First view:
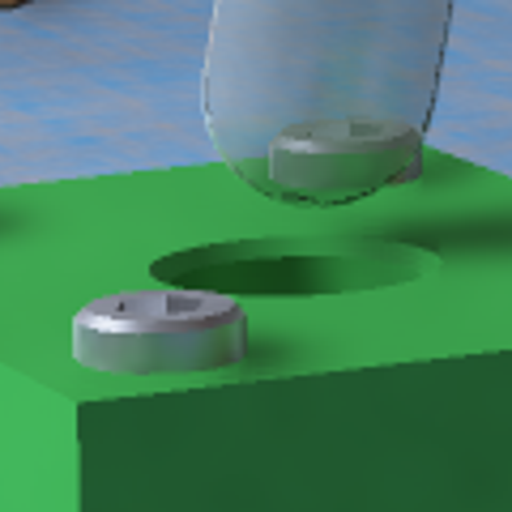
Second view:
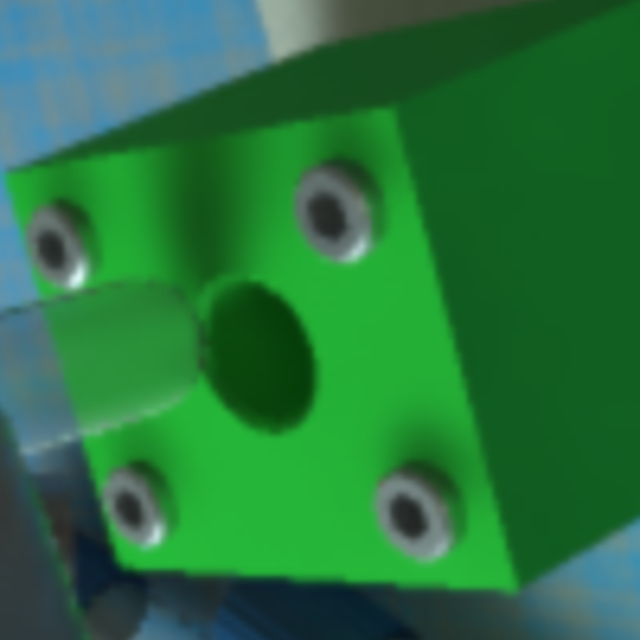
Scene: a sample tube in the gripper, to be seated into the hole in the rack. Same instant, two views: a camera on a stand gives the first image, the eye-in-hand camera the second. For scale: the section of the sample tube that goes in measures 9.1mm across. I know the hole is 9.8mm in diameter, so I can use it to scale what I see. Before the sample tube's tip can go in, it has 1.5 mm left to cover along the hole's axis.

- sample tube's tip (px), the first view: [298, 201]
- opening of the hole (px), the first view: [294, 265]
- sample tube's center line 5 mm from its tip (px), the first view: [321, 77]
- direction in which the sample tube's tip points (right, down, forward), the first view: [-0.12, 0.91, 0.39]
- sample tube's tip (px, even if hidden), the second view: [182, 333]
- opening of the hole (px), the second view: [253, 354]
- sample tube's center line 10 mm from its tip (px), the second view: [78, 363]
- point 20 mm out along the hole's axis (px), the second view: [23, 466]
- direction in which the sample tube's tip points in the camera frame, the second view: [0.77, -0.26, 0.59]
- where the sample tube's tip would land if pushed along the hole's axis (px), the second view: [198, 325]
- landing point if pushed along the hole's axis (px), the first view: [299, 238]
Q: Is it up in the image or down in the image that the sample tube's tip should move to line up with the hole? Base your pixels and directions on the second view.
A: down
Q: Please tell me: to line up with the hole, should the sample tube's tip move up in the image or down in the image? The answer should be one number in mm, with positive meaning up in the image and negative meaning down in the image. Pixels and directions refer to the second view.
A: -3.3
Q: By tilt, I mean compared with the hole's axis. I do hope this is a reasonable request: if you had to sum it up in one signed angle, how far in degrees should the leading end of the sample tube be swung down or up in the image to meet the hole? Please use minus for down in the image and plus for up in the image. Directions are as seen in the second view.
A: +6°
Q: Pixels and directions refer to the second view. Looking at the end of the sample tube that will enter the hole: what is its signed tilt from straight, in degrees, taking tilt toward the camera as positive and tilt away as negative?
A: -9°
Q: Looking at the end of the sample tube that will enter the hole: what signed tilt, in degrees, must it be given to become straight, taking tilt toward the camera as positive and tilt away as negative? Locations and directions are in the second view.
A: 9°
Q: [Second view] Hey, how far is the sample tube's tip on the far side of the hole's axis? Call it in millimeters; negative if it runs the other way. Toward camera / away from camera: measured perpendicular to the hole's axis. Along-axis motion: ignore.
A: 3.9
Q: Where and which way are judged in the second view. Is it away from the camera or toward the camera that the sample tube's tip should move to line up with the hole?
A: toward
